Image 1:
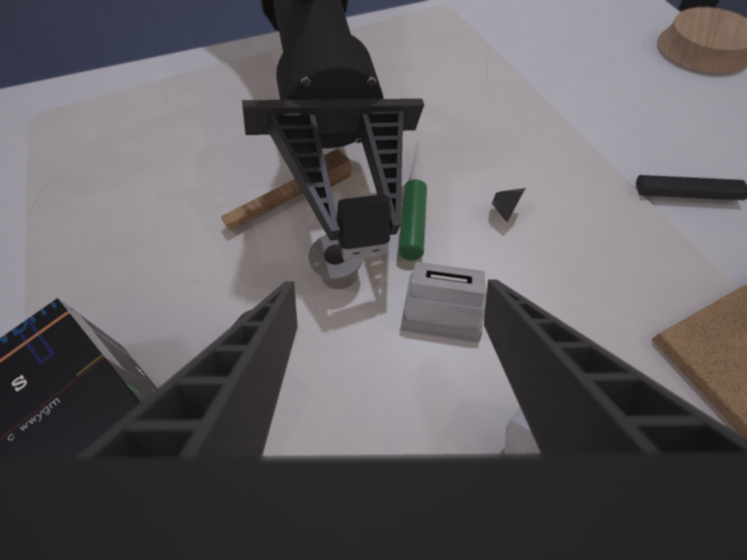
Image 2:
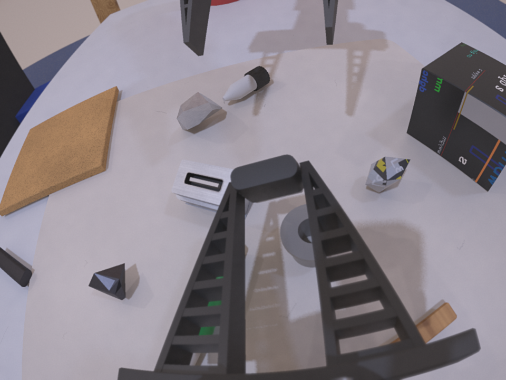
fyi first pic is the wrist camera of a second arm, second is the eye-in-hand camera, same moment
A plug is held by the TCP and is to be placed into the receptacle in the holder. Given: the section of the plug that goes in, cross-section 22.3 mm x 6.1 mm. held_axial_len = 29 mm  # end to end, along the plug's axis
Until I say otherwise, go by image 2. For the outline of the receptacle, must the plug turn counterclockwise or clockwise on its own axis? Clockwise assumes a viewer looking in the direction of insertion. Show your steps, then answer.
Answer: Across its leading end, its midline runs from [254, 197] to [302, 185]
Matched to the receptacle, that would run from [254, 186] to [302, 197]
So it's rolled about 27° counterclockwise
Answer: Clockwise
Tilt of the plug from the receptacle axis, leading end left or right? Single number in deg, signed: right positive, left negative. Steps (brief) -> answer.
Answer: Leading end at [278, 191]
20 mm back along its center line: [268, 179]
If it were straight, that would be at [266, 178]
The difference has a component of 1.7 px right
At about 2.55 px/mm, that's 1.7 / 2.55 = 0.7 mm
Its tail end leans asin(0.7 / 20) = 2° that way, so its leading end points left
Answer: -2
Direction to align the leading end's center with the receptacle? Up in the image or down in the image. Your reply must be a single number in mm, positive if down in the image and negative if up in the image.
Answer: -10.7
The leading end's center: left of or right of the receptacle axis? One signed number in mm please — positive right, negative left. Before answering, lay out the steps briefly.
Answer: Leading end at [278, 191], receptacle at [202, 181]
Gap along the axis ≈ 7.7 mm
Pushed straight in, it lands at [281, 195]
Its miss has a component of 79.3 px right
Scale that way ≈ 1.9 px/mm
Offset = 79.3 / 1.9 = 41.7 mm
Answer: +41.7
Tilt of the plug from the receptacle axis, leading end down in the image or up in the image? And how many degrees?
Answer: Up, 1°
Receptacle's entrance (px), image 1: [449, 276]
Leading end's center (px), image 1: [364, 254]
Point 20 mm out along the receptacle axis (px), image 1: [455, 242]
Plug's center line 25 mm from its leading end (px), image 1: [364, 209]
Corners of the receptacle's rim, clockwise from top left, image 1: [426, 270], [472, 276], [472, 284], [425, 277]
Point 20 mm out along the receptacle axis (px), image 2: [183, 169]
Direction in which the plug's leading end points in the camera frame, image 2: [0.26, 0.24, 0.93]
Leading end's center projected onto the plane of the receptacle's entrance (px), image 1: [364, 267]
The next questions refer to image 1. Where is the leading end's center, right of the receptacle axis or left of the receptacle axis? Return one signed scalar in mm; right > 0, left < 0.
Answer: -43.0
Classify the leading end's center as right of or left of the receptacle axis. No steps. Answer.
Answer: Left
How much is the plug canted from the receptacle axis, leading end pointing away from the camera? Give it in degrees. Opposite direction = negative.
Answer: 0
